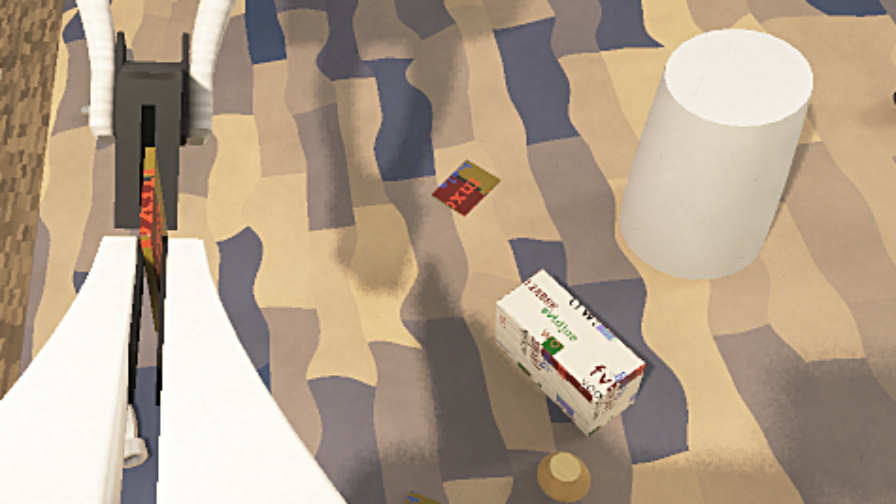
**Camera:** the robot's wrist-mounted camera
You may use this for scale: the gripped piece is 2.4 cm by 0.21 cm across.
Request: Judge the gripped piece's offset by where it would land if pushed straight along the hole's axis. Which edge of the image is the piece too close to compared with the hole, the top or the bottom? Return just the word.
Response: bottom
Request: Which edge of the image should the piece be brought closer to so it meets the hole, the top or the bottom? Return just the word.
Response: top
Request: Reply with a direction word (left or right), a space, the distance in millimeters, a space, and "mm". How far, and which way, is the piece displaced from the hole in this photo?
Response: right 2.9 mm
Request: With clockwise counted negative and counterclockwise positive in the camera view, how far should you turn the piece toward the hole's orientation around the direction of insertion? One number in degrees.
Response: -8.1°
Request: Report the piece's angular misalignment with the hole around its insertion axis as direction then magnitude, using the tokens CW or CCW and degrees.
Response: CCW 8.1
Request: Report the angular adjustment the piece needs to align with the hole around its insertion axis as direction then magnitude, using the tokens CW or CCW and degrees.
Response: CW 8.1
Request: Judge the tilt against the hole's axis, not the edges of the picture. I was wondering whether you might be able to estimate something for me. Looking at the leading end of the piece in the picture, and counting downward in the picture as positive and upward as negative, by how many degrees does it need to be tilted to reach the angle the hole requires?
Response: +18.5°
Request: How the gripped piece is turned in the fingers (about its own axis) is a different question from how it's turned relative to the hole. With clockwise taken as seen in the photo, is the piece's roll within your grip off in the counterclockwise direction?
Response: Yes
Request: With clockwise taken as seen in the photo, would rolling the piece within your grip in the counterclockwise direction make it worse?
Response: Yes
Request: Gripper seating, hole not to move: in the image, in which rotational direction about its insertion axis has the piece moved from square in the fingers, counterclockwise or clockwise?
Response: Counterclockwise
